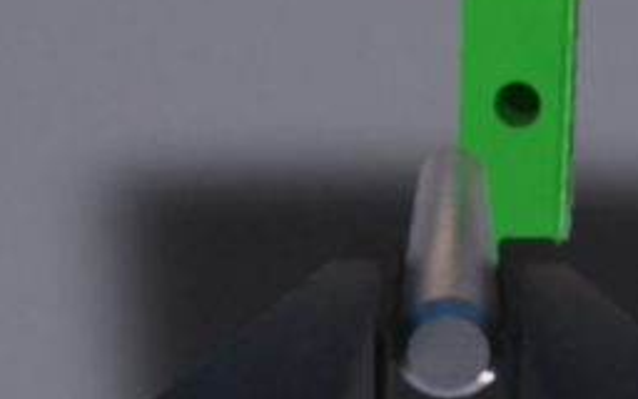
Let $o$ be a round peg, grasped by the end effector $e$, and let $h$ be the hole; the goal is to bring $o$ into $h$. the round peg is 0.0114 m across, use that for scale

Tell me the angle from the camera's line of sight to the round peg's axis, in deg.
14°
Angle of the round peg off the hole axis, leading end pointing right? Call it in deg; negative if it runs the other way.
-9
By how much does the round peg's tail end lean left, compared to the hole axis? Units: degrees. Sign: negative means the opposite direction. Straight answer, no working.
-9
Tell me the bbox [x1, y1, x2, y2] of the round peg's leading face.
[428, 153, 476, 199]
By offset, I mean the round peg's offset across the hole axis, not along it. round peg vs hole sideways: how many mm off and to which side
3.6 mm, left
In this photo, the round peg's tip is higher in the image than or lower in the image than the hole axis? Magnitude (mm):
Higher, 0.1 mm
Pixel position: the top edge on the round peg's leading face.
(452, 153)
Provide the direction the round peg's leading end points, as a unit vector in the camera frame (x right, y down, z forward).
[0.02, -0.22, 0.98]
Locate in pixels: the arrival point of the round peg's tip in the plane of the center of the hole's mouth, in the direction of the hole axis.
(503, 104)
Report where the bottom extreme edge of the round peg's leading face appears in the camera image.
(452, 199)
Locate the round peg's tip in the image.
(452, 176)
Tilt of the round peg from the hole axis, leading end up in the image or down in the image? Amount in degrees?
Up, 1°
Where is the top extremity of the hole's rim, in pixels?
(517, 81)
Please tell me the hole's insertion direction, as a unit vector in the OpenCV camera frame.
[0.17, -0.20, 0.96]
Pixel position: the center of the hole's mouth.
(517, 104)
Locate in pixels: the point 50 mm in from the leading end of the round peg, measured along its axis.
(450, 273)
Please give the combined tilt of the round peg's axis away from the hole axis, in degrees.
9°
